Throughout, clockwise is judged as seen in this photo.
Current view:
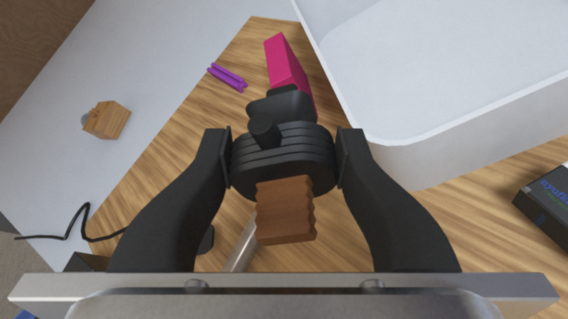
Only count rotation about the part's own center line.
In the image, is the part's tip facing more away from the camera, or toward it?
away
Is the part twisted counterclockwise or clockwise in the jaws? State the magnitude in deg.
counterclockwise, 17°
